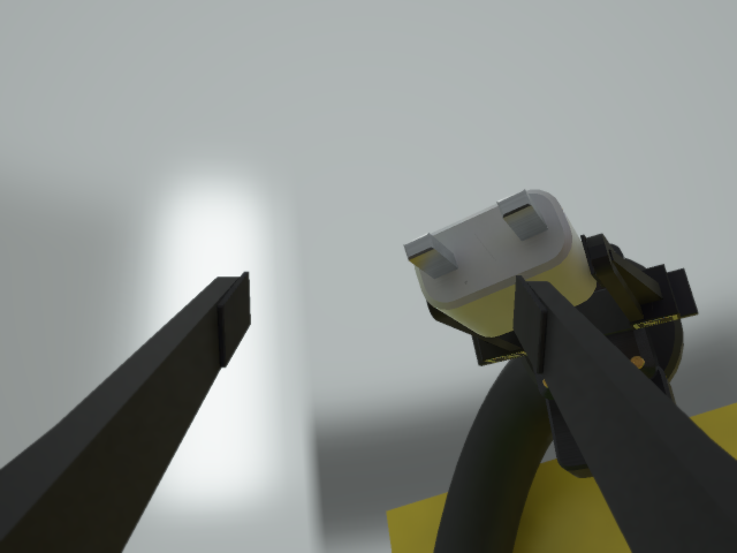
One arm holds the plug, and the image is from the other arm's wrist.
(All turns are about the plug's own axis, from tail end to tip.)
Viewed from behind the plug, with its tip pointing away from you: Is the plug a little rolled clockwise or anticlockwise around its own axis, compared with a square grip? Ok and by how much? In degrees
clockwise, 7°

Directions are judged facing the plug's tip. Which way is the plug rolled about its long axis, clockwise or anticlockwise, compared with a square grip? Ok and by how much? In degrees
anticlockwise, 7°

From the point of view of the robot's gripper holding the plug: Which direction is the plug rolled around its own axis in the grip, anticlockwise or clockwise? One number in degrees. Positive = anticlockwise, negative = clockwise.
-7
